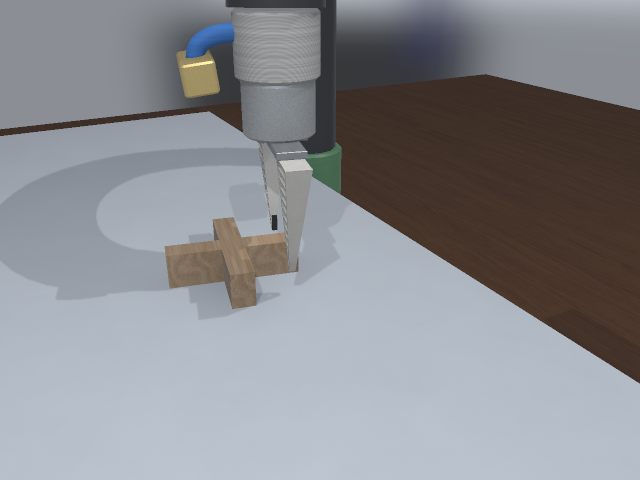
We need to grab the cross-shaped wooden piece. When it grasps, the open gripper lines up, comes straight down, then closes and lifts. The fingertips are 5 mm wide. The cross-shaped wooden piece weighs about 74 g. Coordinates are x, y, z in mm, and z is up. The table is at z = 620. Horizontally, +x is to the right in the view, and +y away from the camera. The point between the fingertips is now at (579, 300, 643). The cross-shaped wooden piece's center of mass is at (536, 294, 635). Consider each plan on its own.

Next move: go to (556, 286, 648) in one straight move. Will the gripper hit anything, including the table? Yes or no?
No

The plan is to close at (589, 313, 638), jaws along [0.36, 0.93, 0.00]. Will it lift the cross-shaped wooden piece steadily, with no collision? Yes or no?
No

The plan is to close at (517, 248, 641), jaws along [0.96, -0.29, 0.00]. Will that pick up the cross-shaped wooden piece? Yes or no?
No

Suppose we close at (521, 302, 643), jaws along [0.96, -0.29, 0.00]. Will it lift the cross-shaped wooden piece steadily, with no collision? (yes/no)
no

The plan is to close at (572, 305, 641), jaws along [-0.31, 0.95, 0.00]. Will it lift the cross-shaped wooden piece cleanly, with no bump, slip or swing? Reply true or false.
true

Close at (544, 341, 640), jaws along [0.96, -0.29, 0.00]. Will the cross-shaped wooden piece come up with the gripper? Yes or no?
No

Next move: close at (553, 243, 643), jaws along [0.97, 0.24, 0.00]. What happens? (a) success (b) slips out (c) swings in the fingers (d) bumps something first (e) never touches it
a

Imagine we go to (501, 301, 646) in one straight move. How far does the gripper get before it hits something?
About 31 mm

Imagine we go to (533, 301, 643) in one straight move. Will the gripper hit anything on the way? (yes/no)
yes
